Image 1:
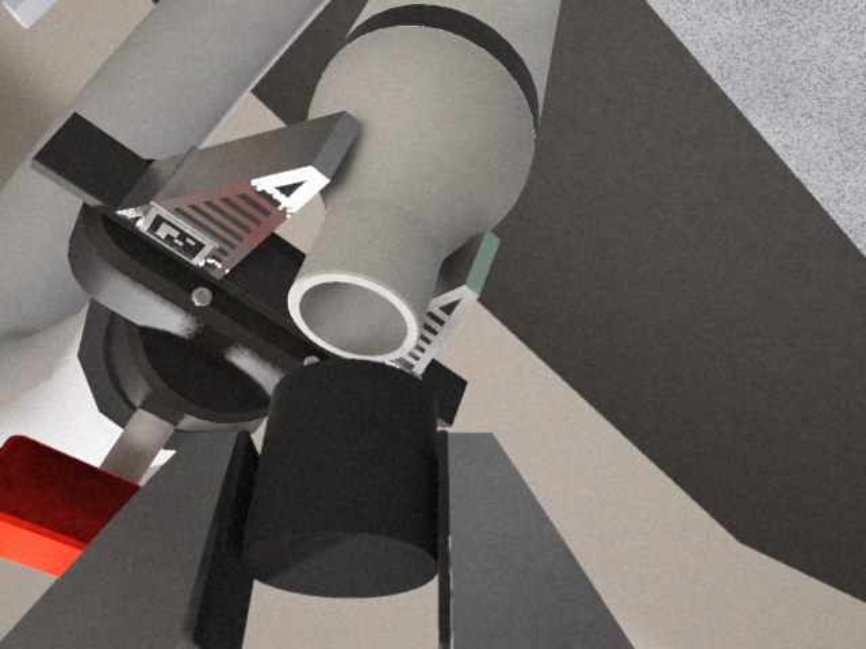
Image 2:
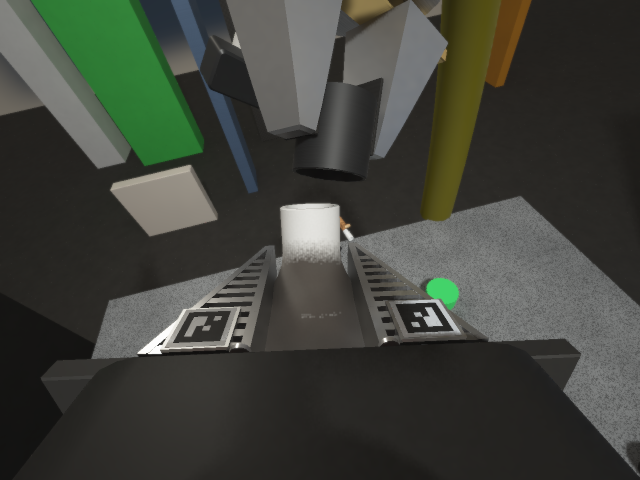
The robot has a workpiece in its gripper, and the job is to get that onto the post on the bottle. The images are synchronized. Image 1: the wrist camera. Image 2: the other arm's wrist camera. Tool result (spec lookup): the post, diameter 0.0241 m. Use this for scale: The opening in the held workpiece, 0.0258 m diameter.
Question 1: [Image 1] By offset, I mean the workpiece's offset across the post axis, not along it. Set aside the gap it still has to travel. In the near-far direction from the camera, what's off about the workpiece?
It's too far from the camera.

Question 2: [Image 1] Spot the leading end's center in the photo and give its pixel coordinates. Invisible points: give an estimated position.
[355, 406]

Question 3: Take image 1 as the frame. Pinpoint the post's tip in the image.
[353, 321]

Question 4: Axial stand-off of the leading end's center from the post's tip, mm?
11.7 mm

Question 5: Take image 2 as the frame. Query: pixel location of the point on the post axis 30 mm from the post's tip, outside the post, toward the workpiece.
[306, 126]

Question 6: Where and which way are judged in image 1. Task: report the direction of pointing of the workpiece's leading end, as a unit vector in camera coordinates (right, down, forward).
[0.00, -0.77, 0.64]

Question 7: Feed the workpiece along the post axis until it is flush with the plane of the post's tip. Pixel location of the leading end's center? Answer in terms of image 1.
[373, 353]

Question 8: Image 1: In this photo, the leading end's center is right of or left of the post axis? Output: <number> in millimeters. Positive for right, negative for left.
5.3

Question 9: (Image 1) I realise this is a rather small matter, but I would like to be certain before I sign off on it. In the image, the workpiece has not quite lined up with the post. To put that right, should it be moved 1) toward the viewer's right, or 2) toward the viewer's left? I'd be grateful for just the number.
2

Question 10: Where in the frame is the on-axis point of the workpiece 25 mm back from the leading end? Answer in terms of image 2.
[337, 107]

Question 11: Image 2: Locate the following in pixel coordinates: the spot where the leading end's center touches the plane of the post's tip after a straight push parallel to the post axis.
[329, 206]

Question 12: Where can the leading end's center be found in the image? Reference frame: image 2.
[329, 175]

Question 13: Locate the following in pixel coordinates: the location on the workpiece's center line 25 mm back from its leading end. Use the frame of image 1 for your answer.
[342, 550]

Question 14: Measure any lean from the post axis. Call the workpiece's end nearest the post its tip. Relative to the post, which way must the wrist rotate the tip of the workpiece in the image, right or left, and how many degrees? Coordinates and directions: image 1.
Right, 11 degrees

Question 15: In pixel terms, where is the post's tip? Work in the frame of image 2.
[309, 206]

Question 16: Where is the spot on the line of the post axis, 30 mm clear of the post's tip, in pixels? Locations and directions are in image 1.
[294, 476]

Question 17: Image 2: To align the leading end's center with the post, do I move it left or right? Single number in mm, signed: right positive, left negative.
-7.9
